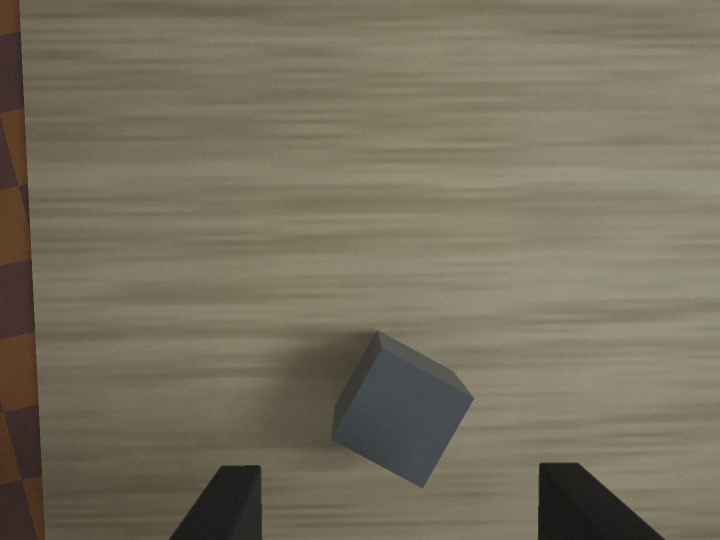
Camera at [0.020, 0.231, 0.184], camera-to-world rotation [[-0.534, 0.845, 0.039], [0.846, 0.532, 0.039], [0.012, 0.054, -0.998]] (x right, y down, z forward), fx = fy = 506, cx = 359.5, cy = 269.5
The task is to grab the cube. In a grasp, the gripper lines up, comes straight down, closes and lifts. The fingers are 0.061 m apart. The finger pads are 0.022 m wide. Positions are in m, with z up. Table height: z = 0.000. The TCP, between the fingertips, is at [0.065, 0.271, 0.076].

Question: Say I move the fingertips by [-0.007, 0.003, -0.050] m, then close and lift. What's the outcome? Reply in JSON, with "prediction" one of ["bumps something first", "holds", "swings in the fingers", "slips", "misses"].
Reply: {"prediction": "holds"}

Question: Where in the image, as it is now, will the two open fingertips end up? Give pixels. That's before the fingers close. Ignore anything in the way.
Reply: [310, 416] and [501, 415]

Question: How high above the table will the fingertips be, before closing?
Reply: 0.026 m

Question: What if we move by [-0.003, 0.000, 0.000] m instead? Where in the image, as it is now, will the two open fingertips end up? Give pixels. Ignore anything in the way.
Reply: [268, 505] and [544, 502]
